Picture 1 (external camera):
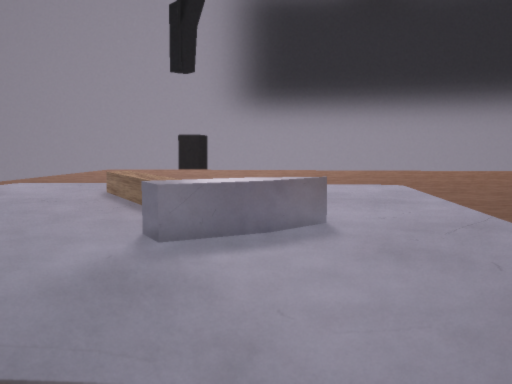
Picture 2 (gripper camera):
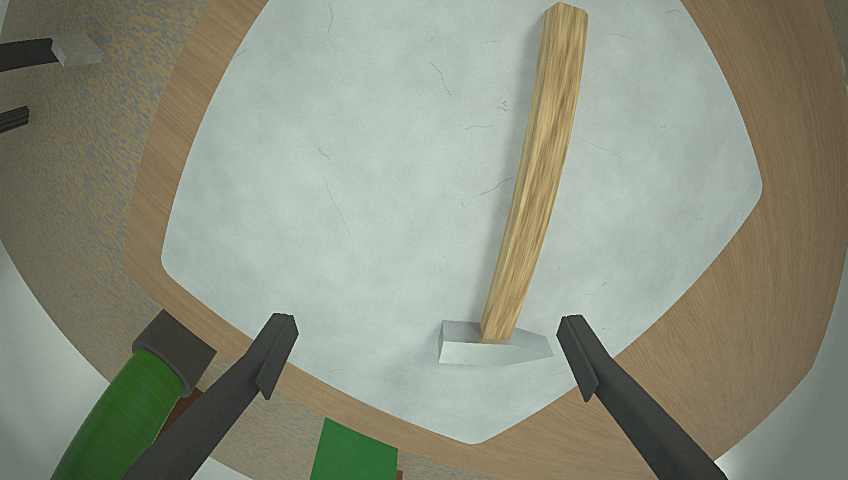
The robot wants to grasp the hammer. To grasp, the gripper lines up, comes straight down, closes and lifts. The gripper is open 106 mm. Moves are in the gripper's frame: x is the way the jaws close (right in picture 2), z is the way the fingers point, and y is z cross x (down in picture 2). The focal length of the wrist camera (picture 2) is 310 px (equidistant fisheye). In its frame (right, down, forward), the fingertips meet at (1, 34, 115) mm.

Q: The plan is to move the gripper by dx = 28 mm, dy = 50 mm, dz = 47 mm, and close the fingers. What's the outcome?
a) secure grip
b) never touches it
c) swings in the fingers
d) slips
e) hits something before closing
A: b
